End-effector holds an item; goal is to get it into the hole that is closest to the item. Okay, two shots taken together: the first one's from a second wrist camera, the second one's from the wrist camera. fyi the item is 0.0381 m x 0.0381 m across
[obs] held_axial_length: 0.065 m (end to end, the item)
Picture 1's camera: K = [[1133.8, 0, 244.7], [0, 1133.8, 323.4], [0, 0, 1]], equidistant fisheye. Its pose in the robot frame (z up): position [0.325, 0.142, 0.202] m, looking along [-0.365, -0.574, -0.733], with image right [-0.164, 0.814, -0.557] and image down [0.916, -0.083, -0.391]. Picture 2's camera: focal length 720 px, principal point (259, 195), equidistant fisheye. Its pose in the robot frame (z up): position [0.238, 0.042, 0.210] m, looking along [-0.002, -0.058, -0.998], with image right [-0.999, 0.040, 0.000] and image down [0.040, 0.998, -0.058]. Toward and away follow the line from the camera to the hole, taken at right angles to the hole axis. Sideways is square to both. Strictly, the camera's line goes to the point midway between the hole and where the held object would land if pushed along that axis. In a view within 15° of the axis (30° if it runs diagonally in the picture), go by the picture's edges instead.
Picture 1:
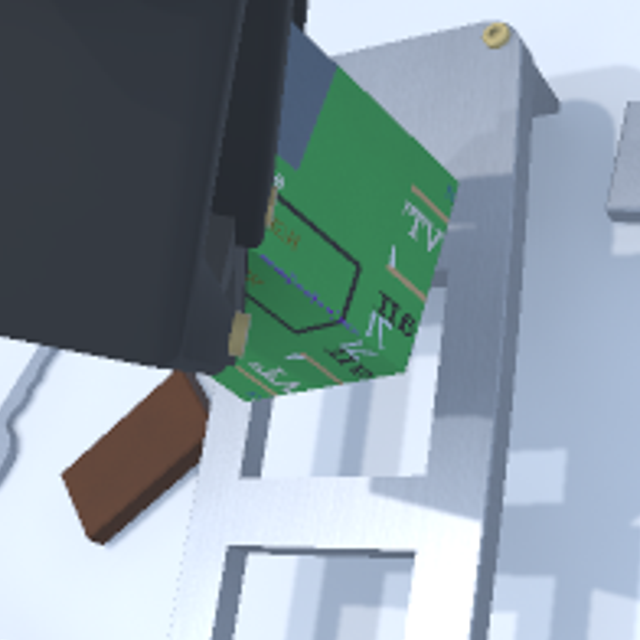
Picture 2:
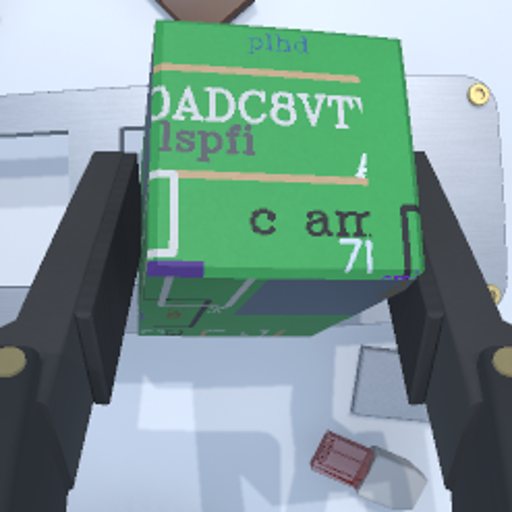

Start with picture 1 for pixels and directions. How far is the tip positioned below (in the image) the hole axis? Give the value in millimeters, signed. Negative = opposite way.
-12.5

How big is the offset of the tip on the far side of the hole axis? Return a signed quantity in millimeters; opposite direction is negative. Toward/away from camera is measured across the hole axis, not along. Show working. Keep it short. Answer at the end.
Tip at (355, 297), hole at (342, 375)
Gap along the axis ≈ 18.7 mm
Pushed straight in, it lands at (403, 338)
Its miss has a component of 25.4 px towards the camera
Scale that way ≈ 4.26 px/mm
Offset = 25.4 / 4.26 = 6.0 mm
=> -6.0

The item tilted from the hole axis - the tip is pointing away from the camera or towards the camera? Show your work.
Tip at (355, 297)
10 mm back along its center line: (316, 265)
If it were straight, that would be at (326, 273)
The difference has a component of 14.0 px away from the camera
At about 4.46 px/mm, that's 14.0 / 4.46 = 3.1 mm
Its rear end leans asin(3.1 / 10) = 18° that way, so its tip points towards the camera
=> towards

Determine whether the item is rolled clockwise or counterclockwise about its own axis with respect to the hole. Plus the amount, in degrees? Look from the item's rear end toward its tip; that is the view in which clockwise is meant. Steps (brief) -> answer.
Across its tip, its midline runs from (326, 386) to (381, 217)
Matched to the hole, that would run from (329, 385) to (378, 218)
So it's rolled about 2° clockwise
=> clockwise, 2°
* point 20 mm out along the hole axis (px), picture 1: (286, 335)
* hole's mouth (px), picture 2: (199, 202)
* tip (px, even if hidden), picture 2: (224, 252)
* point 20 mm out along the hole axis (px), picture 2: (192, 198)
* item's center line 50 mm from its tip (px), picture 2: (267, 177)
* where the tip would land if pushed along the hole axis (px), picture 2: (227, 250)
